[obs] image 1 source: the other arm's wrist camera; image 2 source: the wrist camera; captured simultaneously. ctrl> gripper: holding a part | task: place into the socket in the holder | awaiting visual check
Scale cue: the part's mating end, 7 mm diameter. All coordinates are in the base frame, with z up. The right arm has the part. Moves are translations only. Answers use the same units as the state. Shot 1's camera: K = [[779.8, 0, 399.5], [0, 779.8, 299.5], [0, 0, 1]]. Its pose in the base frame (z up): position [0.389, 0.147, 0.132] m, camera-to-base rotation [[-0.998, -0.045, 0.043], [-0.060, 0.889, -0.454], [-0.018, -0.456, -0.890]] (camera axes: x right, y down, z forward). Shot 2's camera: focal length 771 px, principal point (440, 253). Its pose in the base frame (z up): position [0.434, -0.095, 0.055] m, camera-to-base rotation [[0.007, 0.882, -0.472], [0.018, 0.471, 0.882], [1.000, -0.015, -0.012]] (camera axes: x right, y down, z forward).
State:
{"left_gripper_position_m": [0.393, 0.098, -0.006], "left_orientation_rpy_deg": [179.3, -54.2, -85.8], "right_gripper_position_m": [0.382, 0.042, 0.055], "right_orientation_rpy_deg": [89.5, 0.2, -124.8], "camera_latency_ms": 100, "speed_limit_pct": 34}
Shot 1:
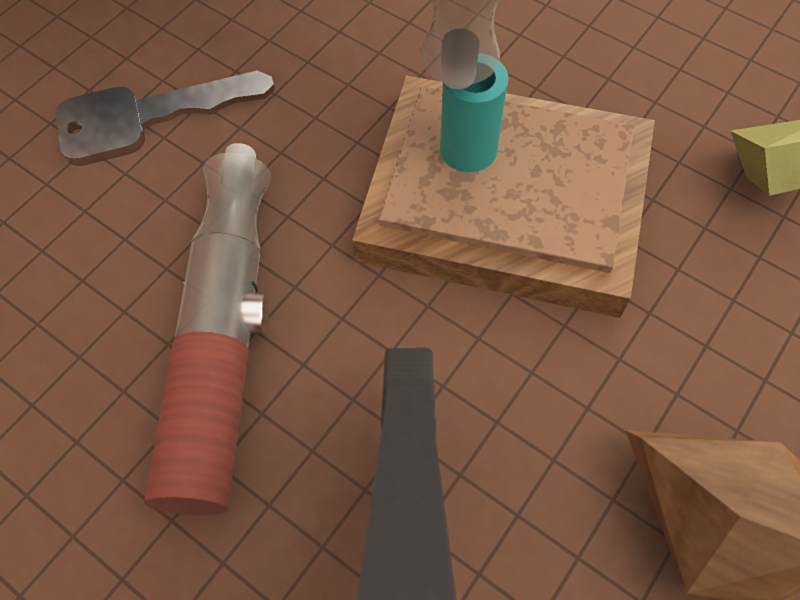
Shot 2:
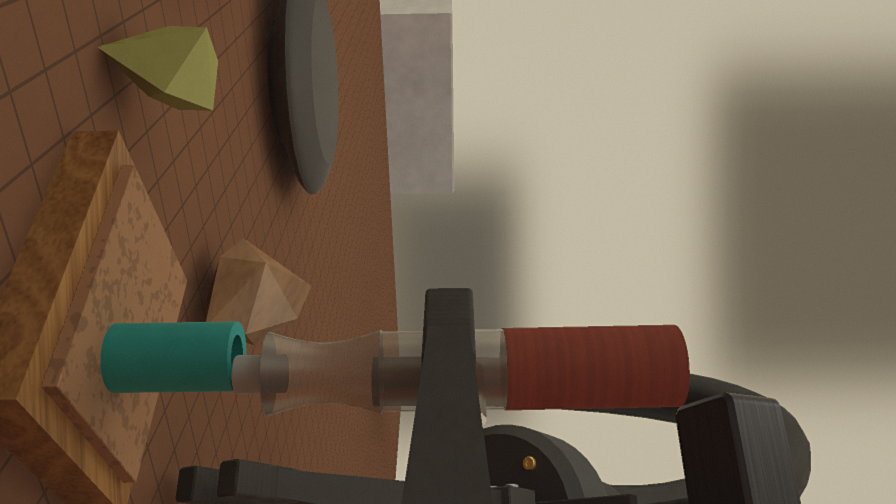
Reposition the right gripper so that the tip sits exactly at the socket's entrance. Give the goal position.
[0.378, 0.042, 0.055]
